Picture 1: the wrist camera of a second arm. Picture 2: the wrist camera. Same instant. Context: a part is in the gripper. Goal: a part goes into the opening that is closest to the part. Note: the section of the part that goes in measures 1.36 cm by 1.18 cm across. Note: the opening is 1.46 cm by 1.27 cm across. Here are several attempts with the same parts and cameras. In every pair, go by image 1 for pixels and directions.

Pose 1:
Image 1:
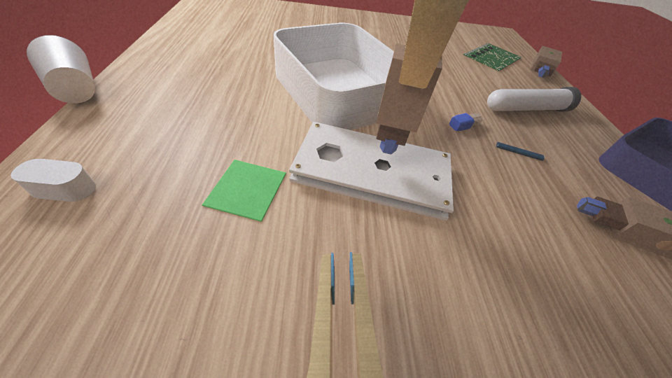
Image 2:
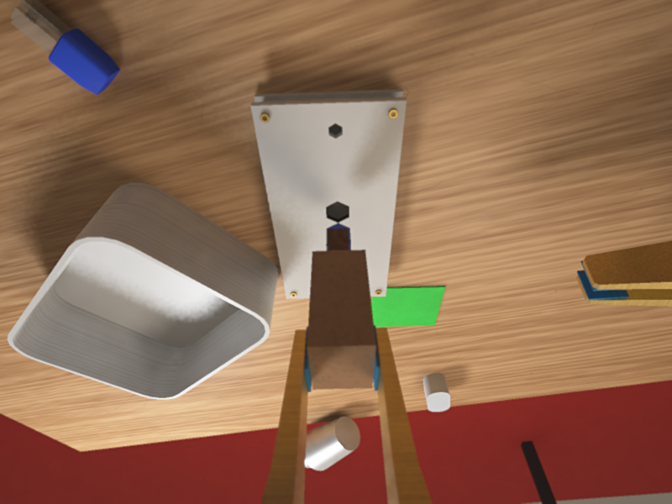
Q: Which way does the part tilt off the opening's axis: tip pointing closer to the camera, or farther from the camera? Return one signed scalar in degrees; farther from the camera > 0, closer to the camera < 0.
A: 0
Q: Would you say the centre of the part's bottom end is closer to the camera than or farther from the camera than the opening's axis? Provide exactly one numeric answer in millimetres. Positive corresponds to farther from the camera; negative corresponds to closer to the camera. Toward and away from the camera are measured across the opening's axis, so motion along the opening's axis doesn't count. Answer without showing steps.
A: 0
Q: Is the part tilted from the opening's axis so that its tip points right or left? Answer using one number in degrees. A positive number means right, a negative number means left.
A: 0
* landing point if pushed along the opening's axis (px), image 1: (382, 164)

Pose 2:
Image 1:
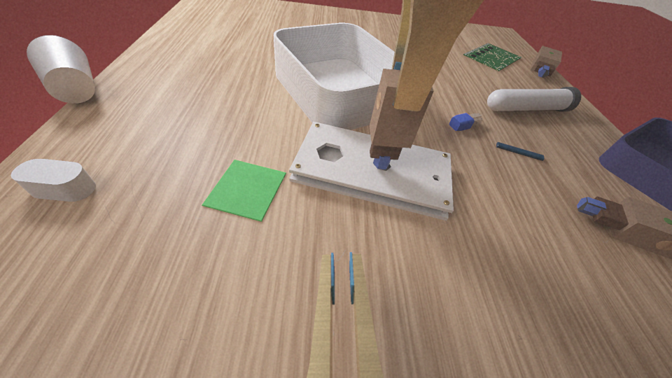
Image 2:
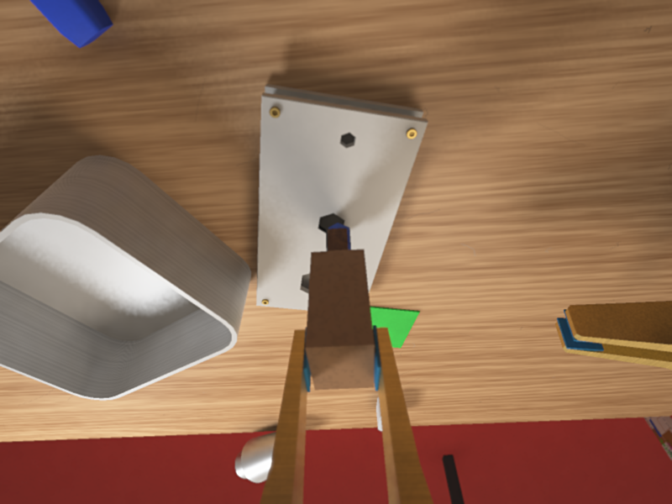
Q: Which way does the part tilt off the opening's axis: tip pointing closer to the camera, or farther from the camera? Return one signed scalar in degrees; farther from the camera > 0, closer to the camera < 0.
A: 0
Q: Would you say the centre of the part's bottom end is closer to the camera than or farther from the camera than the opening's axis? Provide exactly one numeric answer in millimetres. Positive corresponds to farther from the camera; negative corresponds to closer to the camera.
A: -4
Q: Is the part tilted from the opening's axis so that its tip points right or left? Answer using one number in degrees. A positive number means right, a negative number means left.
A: 0
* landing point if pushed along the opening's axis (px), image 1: (379, 167)
